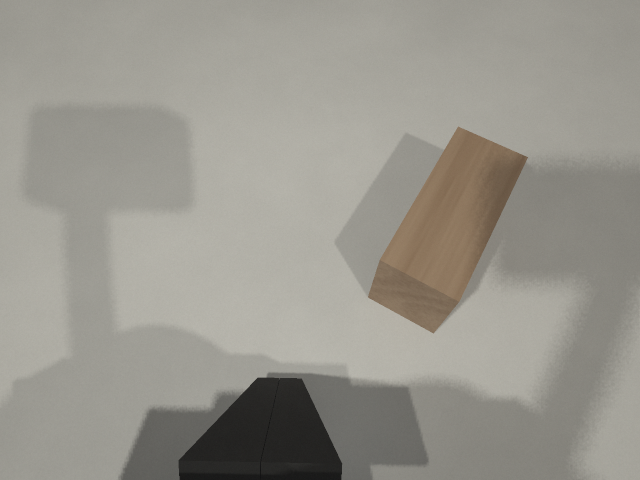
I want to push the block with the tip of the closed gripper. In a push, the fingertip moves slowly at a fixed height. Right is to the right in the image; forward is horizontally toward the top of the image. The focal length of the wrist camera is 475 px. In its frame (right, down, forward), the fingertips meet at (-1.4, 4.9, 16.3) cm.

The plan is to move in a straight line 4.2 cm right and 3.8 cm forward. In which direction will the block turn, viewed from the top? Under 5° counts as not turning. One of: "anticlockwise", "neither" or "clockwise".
neither
